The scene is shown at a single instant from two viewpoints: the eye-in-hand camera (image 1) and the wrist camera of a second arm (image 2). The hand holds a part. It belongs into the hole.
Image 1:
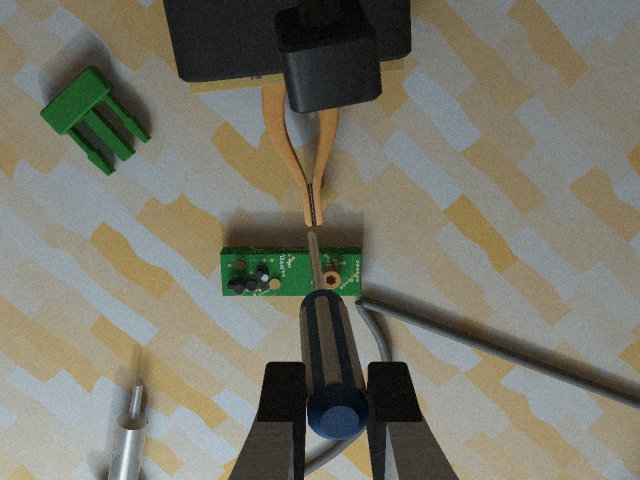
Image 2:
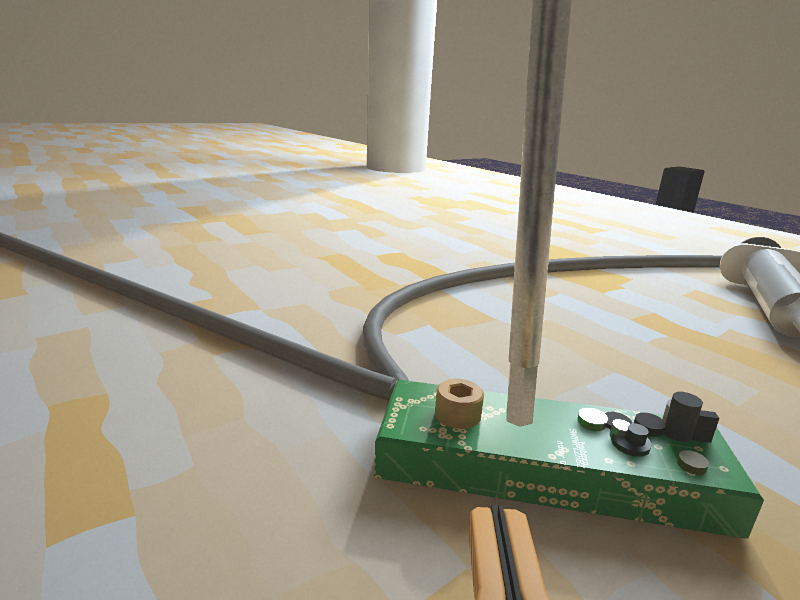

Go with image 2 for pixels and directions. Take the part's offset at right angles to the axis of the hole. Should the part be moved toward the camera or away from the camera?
away from the camera

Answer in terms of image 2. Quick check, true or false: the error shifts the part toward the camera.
True

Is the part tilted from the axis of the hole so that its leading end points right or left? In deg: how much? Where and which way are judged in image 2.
4° right

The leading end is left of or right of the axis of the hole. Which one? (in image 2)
right

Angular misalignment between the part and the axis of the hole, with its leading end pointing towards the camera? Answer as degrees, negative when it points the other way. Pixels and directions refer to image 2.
2

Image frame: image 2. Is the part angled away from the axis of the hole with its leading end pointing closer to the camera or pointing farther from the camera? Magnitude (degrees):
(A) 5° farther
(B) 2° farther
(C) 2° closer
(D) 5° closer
C
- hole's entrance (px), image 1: [331, 279]
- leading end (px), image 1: [311, 235]
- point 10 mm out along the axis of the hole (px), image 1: [331, 287]
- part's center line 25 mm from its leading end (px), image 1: [314, 254]
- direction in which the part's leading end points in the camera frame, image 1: [-0.06, -0.34, 0.94]
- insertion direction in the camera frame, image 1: [0.00, -0.30, 0.95]
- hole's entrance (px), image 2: [460, 390]
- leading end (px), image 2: [519, 419]
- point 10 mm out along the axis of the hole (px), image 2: [464, 349]
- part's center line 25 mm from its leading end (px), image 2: [531, 261]
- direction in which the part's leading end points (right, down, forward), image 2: [0.01, 0.94, 0.34]
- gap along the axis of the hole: 13.7 mm
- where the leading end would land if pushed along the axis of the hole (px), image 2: [508, 489]
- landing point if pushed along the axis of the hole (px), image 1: [311, 227]
